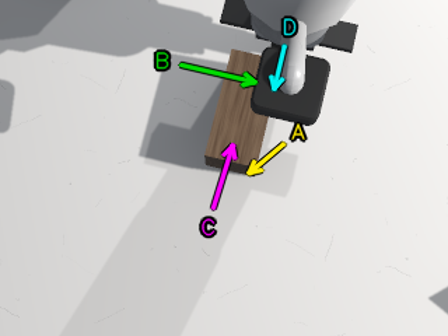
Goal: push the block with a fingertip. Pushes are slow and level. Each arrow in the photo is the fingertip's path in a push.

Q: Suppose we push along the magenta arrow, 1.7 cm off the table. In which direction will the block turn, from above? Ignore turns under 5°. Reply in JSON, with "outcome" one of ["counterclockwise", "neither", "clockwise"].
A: {"outcome": "neither"}

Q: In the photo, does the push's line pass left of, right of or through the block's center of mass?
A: Through it

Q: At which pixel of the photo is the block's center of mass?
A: [243, 113]

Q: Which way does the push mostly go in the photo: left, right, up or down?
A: up

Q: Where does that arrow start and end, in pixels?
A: From [213, 208] to [232, 145]
